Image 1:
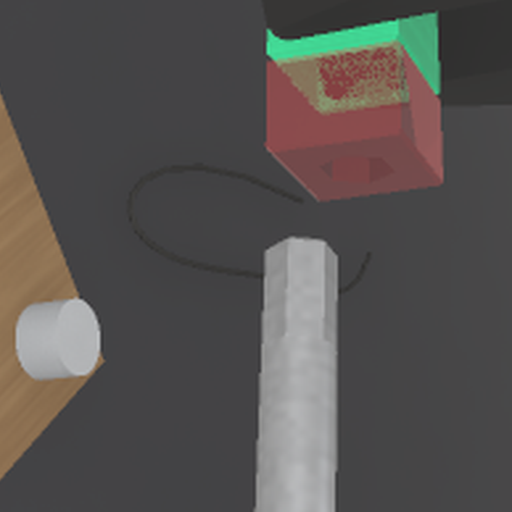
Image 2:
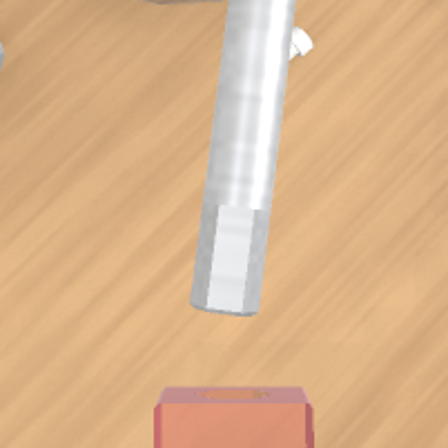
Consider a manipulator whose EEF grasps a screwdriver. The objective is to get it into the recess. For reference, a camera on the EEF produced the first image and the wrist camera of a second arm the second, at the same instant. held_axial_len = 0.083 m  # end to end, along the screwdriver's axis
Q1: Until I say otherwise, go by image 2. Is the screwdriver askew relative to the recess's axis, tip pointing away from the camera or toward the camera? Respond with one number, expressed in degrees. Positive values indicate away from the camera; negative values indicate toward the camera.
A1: +2
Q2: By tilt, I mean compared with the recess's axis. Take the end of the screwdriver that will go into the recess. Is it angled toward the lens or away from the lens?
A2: Away from the lens
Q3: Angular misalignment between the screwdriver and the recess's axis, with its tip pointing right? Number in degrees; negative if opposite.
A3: -7
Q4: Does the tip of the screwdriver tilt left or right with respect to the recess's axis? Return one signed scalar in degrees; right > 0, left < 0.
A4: -7
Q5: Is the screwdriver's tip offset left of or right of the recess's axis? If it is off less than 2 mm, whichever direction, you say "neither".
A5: neither
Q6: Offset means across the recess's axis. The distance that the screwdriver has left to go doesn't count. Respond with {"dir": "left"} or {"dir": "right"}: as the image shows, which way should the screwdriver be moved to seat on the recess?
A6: {"dir": "right"}
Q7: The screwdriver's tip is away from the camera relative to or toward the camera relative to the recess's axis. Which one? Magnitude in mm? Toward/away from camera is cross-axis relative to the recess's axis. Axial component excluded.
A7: away, 6 mm
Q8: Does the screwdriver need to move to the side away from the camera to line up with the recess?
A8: No
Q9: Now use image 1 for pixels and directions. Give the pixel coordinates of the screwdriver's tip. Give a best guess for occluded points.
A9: (301, 250)
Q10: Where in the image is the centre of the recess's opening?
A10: (357, 169)
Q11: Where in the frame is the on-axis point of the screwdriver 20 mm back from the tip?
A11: (296, 459)
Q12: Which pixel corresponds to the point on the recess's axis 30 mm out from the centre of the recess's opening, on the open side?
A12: (361, 497)
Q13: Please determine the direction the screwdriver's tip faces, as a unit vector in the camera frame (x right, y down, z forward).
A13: [0.00, -0.86, 0.52]
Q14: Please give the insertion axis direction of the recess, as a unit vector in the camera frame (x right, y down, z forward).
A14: [-0.01, -0.92, 0.40]
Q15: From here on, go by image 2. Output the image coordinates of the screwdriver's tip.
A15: (223, 311)
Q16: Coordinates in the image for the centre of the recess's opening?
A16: (233, 394)
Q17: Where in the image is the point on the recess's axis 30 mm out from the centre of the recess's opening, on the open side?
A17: (233, 63)
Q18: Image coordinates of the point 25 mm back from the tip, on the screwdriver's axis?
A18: (255, 54)
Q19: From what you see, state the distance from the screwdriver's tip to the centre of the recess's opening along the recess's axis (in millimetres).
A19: 7 mm
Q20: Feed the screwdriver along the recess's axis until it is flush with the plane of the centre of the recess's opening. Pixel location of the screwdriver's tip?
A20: (223, 386)
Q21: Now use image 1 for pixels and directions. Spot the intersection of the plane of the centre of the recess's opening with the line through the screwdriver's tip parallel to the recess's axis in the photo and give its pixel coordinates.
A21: (302, 181)
